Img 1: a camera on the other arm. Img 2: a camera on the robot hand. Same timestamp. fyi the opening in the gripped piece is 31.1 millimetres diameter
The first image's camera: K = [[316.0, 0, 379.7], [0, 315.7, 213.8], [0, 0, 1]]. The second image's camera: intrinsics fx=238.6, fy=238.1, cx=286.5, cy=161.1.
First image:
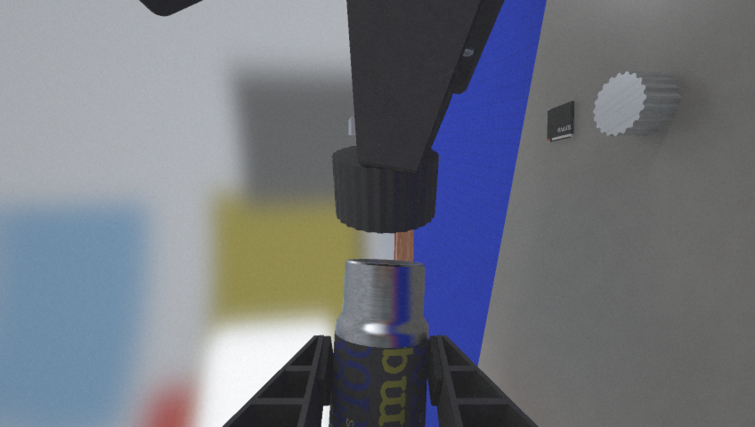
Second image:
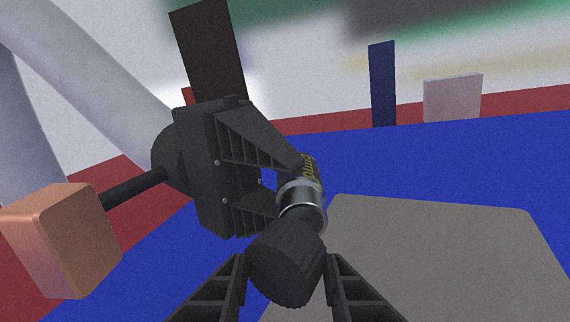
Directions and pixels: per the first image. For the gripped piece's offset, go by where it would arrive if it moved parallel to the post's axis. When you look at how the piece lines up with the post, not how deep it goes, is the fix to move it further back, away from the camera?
Yes
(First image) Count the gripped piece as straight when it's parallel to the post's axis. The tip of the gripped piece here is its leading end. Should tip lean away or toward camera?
toward
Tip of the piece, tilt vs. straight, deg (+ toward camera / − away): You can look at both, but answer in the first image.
-29°
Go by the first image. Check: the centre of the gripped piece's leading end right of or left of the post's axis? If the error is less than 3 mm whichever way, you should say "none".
none
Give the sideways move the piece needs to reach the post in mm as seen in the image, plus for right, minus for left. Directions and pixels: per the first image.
+1.0 mm
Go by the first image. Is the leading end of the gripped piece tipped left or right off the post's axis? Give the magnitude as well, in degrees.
Right, 3°
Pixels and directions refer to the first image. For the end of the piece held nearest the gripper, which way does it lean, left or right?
left
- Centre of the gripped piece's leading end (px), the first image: (385, 210)
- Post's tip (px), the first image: (385, 261)
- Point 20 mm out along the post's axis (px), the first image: (388, 207)
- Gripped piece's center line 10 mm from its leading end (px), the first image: (385, 184)
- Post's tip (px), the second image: (302, 223)
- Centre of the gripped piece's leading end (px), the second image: (295, 246)
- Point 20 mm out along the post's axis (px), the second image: (305, 250)
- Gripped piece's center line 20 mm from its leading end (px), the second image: (274, 275)
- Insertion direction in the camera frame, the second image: [0.00, -0.44, 0.90]
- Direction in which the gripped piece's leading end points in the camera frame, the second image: [0.49, -0.36, 0.79]
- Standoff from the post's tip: 18.2 mm
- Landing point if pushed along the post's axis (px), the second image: (294, 222)
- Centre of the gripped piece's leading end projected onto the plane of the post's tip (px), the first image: (382, 262)
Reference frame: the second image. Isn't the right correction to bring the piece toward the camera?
No
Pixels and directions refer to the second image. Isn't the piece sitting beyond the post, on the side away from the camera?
No
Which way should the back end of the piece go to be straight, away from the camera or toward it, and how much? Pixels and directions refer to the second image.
Away from the camera, 4 degrees.
